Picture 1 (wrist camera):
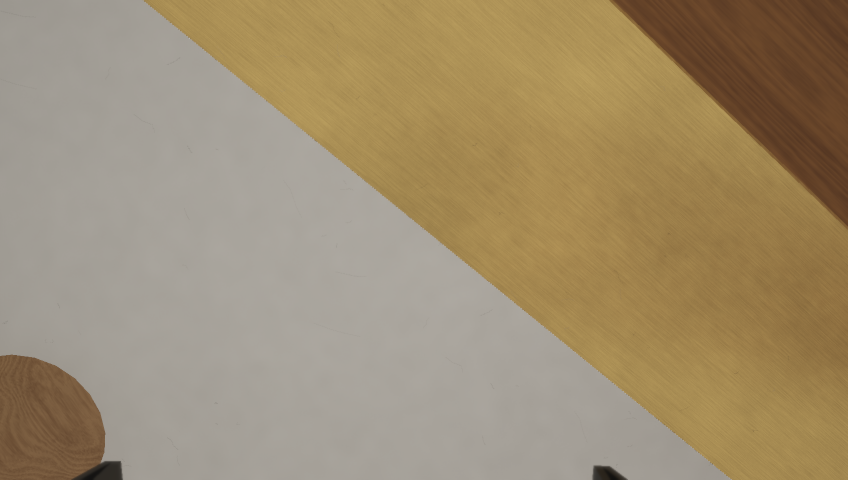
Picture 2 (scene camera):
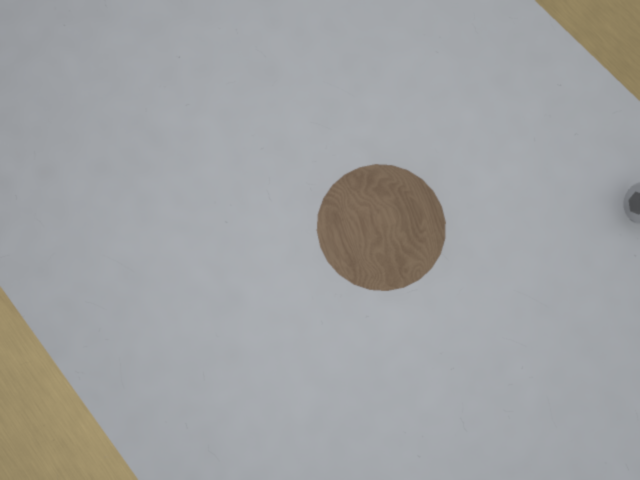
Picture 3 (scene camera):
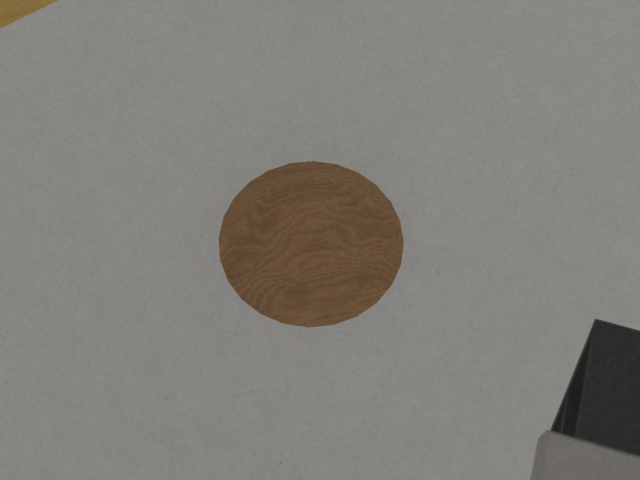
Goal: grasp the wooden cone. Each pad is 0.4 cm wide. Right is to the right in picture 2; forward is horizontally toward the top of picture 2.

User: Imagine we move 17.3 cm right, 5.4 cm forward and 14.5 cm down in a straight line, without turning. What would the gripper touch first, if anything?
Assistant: The wooden cone
